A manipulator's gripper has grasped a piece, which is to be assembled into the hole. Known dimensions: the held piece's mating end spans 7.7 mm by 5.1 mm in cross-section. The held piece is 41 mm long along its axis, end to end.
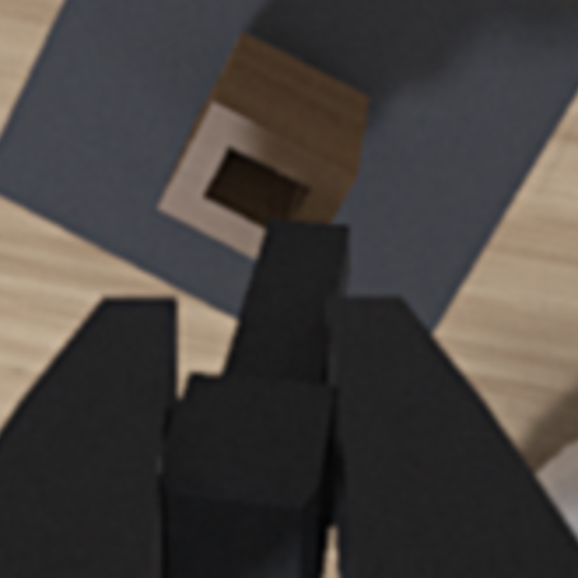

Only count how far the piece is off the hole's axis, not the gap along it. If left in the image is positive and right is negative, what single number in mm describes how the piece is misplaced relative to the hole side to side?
-6.1 mm
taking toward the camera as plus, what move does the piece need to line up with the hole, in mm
+2.9 mm
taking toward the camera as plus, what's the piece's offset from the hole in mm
-2.9 mm
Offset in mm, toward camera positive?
-2.9 mm
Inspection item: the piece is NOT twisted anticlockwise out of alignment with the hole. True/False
False
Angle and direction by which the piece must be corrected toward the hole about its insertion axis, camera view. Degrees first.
26° clockwise
